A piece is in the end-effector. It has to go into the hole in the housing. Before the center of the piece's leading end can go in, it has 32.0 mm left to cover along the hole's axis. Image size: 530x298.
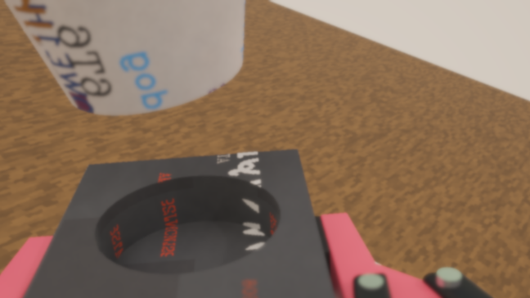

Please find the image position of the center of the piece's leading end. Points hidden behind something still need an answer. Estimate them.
(156, 73)

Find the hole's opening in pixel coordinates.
(188, 217)

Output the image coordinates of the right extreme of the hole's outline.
(278, 204)

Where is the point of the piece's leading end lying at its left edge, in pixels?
(69, 92)

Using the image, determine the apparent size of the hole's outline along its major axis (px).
187

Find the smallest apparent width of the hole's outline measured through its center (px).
96

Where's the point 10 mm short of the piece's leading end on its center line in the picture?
(143, 28)

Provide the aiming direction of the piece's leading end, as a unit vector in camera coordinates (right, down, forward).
[0.14, 0.80, 0.58]

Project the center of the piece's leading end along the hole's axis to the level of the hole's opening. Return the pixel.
(176, 201)

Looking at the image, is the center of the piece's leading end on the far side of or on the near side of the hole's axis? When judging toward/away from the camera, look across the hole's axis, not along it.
far side

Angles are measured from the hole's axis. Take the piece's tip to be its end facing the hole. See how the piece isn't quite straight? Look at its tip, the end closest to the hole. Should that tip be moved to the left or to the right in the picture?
Left

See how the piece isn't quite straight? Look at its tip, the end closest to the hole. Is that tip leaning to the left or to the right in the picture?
Right

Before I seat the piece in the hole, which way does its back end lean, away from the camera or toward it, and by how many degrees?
Toward the camera, by 4 degrees.
